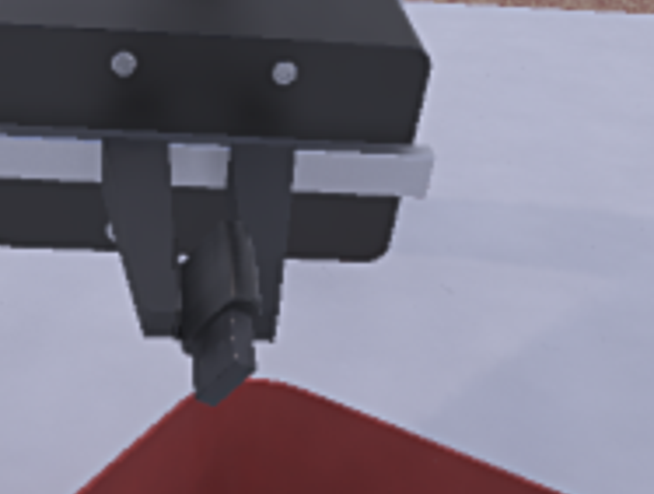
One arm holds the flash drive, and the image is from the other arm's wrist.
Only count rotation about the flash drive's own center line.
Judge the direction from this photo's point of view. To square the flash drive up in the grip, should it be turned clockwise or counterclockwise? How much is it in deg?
Counterclockwise, 30°

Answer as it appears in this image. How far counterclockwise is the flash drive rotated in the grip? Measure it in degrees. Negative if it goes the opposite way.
-30
